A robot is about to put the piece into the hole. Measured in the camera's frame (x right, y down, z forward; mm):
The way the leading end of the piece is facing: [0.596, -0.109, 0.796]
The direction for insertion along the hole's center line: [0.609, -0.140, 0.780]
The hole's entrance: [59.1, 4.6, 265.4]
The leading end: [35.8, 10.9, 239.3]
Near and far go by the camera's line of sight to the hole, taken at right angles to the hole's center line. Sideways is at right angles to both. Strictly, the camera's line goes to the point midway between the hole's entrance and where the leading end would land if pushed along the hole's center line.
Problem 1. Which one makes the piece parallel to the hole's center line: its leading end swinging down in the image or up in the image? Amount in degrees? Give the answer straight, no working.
Up, 1 degree

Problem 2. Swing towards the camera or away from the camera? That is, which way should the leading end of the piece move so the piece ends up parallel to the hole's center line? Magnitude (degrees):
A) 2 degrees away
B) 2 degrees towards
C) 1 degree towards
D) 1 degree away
B

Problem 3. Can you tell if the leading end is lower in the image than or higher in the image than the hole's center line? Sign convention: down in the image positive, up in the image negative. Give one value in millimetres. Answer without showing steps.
1

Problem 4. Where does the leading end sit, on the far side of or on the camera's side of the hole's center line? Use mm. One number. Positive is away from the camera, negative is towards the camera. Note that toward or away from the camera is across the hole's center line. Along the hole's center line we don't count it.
3
